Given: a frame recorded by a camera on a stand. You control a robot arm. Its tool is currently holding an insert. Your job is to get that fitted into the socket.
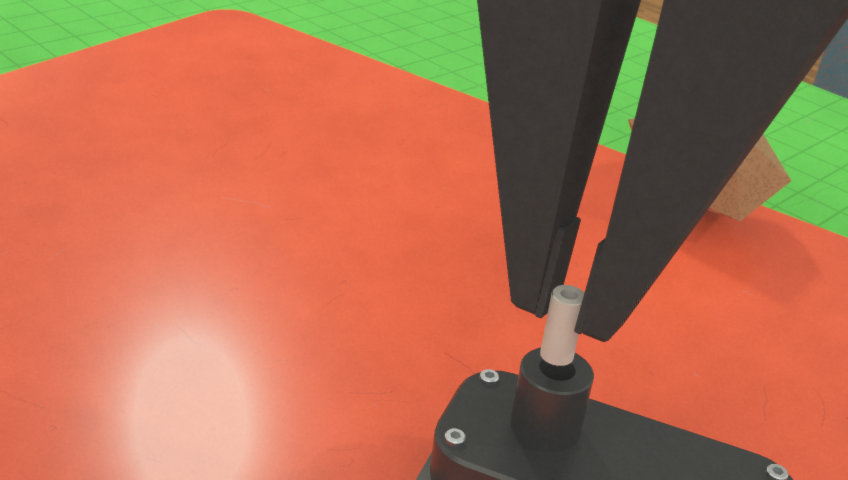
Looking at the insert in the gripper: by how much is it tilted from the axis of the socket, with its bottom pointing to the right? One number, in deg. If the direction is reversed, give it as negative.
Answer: 0
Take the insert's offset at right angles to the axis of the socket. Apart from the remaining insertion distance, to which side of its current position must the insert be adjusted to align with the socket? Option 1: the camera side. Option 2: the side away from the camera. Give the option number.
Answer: 2
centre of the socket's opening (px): (557, 368)
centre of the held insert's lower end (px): (556, 354)
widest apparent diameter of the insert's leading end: 34 px
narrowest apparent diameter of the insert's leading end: 20 px
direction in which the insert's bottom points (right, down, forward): [-0.09, 0.84, 0.54]
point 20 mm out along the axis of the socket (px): (573, 289)
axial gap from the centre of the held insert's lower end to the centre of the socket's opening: 4 mm
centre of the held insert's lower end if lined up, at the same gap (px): (560, 353)
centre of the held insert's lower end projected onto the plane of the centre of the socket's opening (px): (553, 369)
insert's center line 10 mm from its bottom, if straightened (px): (564, 315)
